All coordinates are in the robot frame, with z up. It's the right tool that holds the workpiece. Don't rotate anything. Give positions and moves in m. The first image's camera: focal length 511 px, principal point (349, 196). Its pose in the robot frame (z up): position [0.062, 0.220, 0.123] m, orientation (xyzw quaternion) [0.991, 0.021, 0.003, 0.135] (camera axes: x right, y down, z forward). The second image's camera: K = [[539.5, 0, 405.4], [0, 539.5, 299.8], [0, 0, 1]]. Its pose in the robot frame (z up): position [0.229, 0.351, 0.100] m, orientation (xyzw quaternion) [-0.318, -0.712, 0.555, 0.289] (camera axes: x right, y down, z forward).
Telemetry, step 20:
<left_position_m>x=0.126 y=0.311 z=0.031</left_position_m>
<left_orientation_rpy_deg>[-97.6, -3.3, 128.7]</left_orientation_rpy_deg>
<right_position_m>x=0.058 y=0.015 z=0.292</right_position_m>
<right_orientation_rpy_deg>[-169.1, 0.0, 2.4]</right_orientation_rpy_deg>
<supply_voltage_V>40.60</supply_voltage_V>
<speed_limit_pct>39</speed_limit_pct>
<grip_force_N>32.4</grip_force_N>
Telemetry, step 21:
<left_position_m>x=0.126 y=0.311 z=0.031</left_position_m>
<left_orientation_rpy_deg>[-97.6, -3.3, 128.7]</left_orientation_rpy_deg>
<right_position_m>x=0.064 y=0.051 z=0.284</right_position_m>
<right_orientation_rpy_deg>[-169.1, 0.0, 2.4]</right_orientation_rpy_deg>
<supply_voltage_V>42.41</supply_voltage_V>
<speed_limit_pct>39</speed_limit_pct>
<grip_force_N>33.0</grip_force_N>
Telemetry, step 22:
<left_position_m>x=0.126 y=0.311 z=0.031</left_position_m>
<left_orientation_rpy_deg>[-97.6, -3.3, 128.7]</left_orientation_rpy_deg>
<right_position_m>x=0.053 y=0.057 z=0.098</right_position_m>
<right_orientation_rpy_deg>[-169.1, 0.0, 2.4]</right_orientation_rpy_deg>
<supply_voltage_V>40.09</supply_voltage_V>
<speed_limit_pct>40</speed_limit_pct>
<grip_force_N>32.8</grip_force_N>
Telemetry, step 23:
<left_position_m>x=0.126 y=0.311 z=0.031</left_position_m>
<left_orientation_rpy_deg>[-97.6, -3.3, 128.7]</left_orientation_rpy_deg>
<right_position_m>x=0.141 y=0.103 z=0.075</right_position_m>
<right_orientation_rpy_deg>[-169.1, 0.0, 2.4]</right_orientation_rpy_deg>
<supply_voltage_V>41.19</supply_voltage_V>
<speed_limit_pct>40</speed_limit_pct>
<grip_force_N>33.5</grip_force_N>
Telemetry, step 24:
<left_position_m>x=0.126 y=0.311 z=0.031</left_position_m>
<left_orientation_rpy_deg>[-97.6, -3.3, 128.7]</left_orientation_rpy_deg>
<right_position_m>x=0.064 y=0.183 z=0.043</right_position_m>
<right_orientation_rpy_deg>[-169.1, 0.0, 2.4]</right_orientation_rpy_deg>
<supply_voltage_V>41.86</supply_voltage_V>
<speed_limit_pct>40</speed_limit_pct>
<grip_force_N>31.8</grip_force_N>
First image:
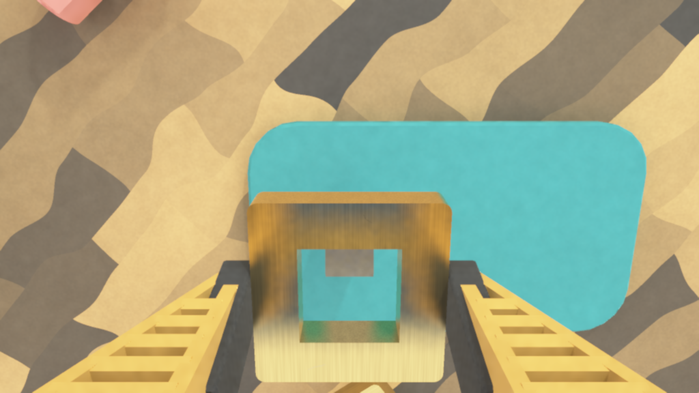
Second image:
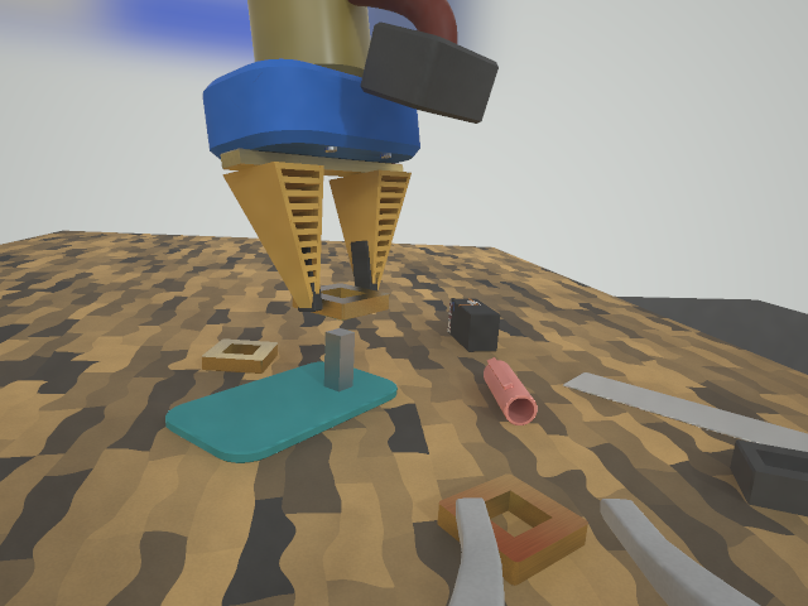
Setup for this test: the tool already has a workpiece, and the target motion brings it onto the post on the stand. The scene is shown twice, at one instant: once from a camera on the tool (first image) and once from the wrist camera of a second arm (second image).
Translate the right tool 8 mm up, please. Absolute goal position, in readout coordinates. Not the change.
x=0.064 y=0.183 z=0.051
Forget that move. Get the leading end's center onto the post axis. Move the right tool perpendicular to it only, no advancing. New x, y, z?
x=0.064 y=0.183 z=0.043
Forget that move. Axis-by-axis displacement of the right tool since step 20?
x=0.006 y=0.168 z=-0.249
